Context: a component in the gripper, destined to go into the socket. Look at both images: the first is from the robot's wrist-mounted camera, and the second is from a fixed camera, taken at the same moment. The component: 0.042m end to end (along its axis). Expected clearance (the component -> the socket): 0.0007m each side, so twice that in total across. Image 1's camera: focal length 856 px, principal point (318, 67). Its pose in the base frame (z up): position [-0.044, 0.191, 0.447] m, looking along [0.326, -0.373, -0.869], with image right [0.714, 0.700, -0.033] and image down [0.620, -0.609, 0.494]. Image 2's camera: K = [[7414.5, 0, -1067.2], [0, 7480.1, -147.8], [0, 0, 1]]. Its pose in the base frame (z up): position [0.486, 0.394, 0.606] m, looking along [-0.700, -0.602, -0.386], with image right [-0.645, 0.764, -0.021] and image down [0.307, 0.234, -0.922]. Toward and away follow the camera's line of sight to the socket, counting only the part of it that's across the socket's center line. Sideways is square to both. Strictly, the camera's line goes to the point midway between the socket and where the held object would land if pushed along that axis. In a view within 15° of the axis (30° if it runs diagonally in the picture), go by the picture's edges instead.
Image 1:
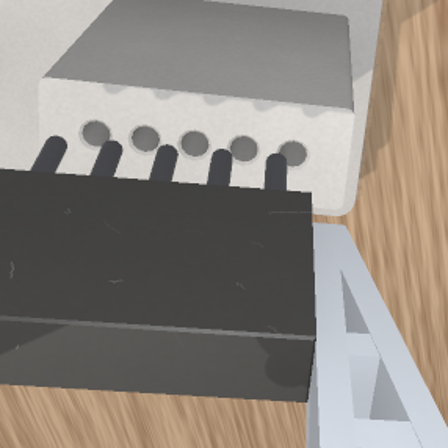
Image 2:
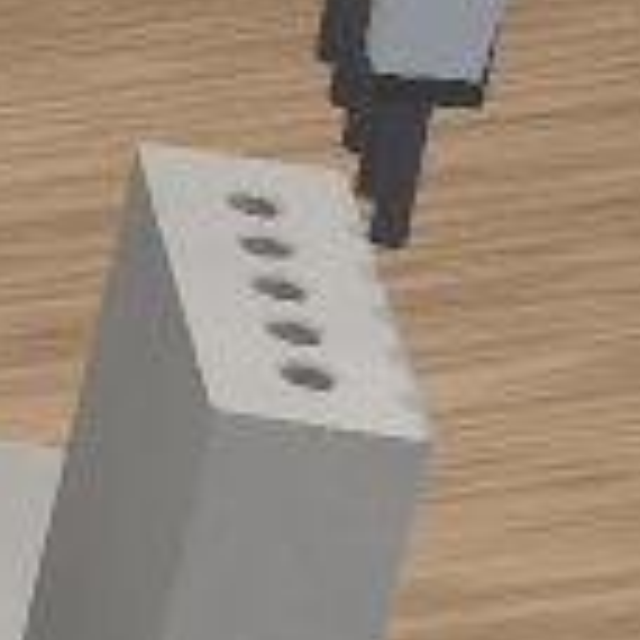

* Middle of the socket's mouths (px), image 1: (194, 145)
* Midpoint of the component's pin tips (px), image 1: (167, 153)
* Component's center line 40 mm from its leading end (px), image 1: (115, 346)
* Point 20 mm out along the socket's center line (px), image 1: (172, 206)
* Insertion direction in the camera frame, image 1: [0.02, -0.34, 0.94]
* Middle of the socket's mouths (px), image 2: (280, 286)
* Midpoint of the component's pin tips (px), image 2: (359, 146)
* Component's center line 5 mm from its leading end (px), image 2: (369, 92)
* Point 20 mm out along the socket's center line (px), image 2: (334, 67)
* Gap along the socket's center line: 12.4 mm
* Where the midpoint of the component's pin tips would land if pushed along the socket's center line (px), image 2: (326, 281)
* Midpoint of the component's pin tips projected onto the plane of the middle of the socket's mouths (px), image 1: (181, 119)
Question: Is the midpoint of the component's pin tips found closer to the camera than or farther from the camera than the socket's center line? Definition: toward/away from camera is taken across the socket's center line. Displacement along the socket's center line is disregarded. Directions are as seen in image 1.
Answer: Closer
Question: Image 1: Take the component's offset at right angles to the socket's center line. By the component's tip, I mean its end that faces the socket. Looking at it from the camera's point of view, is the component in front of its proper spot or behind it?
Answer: front
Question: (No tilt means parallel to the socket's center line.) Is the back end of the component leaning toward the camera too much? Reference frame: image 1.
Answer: No
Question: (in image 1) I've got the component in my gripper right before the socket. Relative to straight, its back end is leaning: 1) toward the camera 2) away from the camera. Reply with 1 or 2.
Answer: 2
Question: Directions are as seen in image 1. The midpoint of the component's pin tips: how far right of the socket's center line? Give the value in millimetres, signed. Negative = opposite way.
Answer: -3.4
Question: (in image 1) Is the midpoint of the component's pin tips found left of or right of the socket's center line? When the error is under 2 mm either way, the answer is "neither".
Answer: Left
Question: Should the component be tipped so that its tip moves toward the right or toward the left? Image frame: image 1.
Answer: Its tip should move toward the right.
